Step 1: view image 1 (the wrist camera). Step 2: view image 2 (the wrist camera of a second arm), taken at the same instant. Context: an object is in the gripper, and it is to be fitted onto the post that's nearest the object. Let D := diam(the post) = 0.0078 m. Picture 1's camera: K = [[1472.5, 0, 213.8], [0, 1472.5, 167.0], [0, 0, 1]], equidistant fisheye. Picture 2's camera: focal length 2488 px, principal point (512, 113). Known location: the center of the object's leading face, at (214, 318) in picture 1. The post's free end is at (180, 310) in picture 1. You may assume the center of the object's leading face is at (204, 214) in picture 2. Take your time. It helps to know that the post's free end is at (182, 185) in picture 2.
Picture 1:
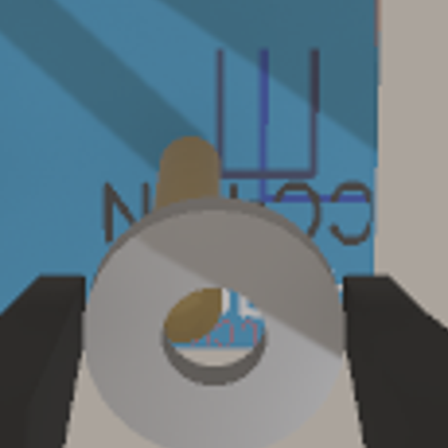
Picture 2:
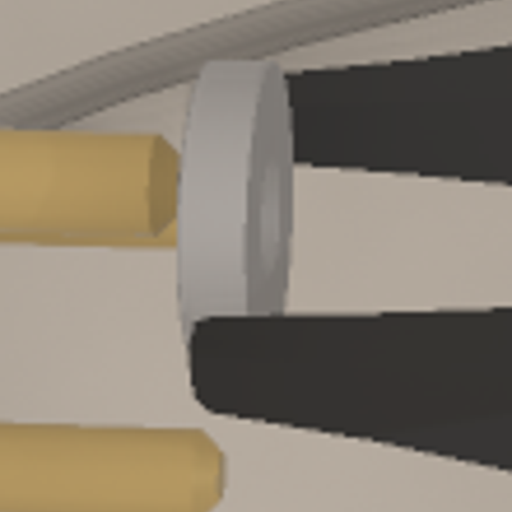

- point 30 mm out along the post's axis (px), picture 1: (171, 445)
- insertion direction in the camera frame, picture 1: [0.00, -0.23, 0.97]
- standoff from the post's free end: 2.2 mm
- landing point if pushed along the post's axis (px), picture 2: (175, 213)
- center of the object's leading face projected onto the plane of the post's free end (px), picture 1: (214, 310)
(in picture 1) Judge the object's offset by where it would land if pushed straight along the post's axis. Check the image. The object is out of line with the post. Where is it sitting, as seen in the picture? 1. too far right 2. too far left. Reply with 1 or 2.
1
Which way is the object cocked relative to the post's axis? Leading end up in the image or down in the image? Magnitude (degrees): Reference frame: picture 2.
0°
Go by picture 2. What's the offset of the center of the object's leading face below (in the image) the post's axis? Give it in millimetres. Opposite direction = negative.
2.1
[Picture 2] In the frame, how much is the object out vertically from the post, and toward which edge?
2.1 mm, toward the bottom edge
